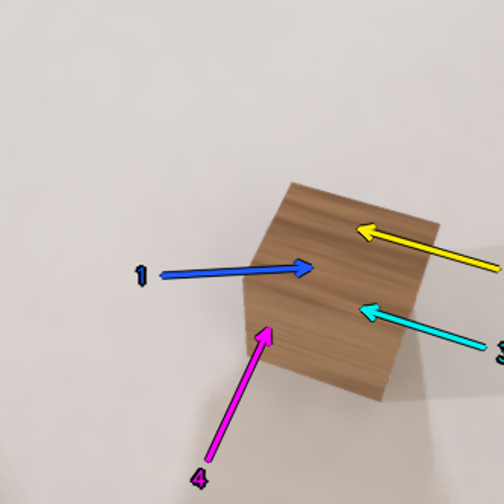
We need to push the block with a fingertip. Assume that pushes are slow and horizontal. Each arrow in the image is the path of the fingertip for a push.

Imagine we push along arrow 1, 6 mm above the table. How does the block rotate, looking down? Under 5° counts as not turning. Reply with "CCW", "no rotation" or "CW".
CW

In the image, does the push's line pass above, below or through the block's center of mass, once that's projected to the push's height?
Above it

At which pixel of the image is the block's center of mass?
[337, 294]

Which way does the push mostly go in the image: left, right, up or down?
right
